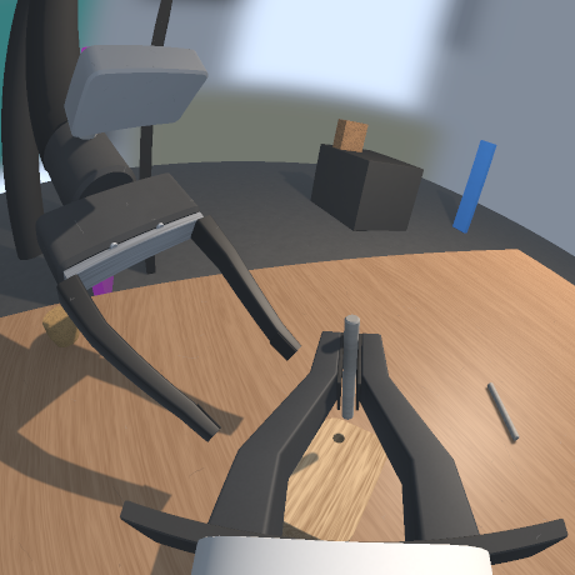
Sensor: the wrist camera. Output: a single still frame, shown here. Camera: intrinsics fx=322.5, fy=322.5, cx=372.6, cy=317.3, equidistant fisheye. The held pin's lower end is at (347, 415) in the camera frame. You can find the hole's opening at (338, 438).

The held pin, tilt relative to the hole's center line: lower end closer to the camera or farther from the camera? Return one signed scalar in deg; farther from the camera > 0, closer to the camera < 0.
4
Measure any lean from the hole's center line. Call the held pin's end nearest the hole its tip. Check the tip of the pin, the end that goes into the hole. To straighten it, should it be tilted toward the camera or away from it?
Toward the camera
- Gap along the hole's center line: 20.5 mm
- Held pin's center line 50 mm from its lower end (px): (351, 340)
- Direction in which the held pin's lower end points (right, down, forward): [-0.08, 0.80, 0.60]
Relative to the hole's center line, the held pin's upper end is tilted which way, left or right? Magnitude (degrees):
Left, 8 deg
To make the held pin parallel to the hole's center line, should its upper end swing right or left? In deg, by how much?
Right, 8 deg
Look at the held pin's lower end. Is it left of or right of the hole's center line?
Right
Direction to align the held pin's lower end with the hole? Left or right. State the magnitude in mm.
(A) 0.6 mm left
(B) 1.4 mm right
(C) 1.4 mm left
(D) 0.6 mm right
C
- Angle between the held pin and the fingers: 90 deg
